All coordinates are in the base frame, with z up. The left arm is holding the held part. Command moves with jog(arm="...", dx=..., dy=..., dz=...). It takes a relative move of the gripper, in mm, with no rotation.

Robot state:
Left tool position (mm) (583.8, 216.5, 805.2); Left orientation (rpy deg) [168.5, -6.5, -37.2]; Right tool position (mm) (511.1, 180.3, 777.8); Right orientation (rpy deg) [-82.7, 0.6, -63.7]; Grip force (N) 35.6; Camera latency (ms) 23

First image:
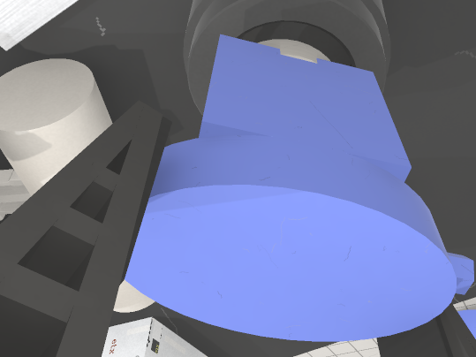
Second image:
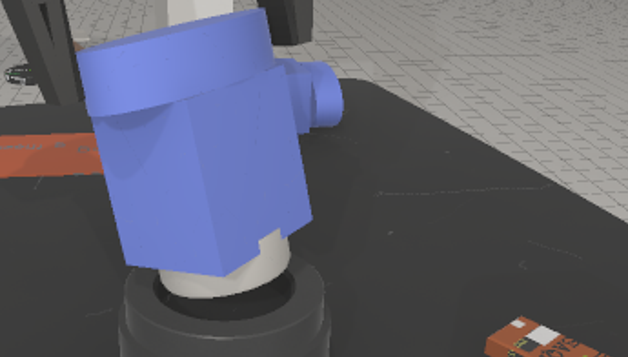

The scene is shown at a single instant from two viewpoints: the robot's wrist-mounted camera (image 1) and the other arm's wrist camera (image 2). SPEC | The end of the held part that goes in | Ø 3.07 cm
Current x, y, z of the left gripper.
(583.8, 216.5, 805.2)
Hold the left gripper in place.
jog(arm="left", dx=0.0, dy=0.0, dz=0.0)
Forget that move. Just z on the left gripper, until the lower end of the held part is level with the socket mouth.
jog(arm="left", dx=0.0, dy=0.0, dz=-4.4)
